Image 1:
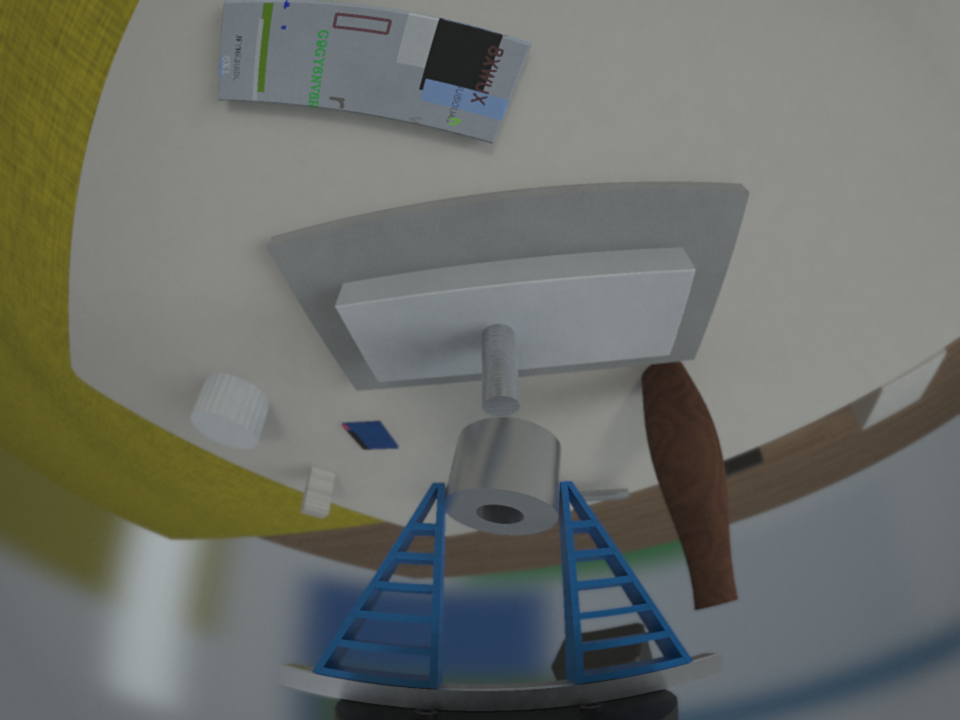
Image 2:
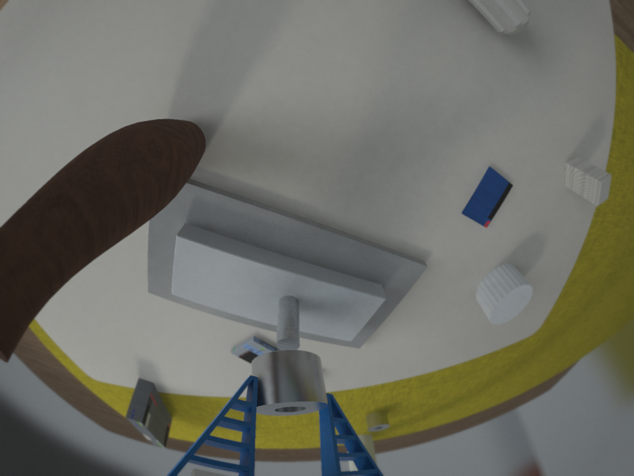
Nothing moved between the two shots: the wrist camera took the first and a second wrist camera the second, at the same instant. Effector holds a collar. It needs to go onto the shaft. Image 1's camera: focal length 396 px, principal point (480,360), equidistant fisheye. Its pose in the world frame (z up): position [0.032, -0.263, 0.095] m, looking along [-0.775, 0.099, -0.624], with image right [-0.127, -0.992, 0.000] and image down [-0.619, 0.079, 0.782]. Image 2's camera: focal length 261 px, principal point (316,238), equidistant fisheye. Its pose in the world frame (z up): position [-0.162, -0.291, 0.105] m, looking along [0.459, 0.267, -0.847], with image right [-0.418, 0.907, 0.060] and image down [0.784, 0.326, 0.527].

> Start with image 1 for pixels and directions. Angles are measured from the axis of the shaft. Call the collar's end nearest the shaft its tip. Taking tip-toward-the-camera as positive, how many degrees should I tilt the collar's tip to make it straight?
7 degrees

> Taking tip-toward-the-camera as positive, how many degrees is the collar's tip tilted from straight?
-7 degrees

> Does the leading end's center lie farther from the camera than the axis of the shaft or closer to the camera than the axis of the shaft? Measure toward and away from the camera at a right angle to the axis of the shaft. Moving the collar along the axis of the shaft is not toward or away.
Farther

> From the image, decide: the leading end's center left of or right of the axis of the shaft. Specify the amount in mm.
Right, 2 mm

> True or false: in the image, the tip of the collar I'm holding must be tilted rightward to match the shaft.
False

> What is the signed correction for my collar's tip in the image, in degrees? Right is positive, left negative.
-8°
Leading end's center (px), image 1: (509,448)
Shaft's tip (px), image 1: (500,406)
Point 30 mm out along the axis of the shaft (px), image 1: (504,505)
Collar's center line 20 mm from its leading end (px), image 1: (500,513)
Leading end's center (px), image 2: (286,363)
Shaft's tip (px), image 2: (287,345)
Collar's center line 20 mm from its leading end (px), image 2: (290,408)
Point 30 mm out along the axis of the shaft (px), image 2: (287,404)
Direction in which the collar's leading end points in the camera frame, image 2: [-0.13, -0.67, 0.73]
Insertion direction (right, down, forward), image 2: [-0.06, -0.53, 0.85]
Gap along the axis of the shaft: 12 mm
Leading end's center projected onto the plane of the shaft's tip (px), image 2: (286,340)
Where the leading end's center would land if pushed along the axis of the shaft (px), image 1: (507,411)

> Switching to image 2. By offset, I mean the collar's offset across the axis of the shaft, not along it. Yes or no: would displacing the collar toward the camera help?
No

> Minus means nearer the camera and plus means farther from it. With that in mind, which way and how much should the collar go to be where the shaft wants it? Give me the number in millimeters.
+4 mm
